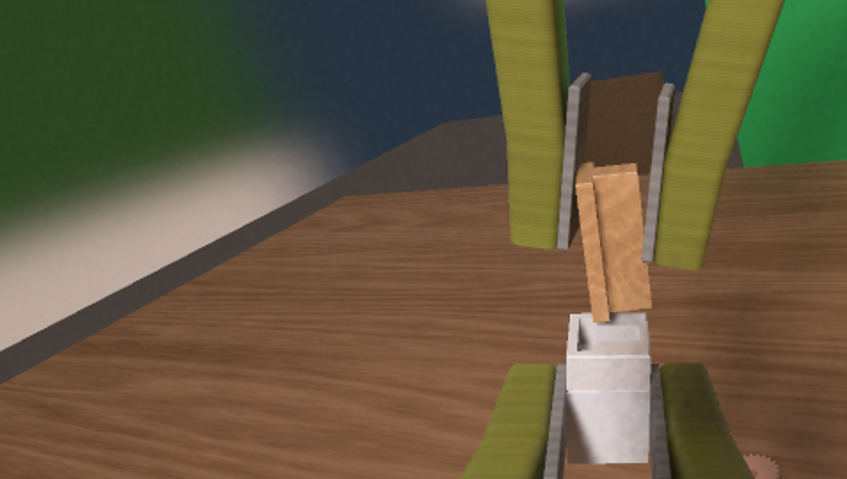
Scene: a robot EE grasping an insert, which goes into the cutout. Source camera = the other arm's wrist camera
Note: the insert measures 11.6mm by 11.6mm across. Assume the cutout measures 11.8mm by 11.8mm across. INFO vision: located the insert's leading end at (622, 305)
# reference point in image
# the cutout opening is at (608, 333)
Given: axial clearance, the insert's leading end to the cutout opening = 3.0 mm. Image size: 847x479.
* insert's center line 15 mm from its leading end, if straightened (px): (623, 236)

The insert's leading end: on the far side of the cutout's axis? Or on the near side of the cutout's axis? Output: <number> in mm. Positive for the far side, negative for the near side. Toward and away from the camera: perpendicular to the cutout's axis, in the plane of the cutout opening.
5.3

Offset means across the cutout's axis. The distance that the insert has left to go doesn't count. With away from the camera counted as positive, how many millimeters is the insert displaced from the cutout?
5.3 mm

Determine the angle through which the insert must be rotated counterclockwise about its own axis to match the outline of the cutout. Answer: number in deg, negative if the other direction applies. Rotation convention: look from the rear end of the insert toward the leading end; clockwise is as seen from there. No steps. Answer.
0
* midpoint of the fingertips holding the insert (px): (609, 244)
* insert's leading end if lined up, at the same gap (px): (608, 319)

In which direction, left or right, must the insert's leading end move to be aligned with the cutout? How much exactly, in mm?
left, 2.7 mm

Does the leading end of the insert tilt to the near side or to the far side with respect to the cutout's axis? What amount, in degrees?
0°

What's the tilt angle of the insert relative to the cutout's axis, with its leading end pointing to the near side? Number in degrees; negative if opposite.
0
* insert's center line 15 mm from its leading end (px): (614, 237)

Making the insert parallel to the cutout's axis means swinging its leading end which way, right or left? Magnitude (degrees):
left, 7°

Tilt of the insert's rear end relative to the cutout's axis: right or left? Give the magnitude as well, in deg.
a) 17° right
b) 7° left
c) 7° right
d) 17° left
b
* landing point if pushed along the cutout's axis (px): (622, 318)
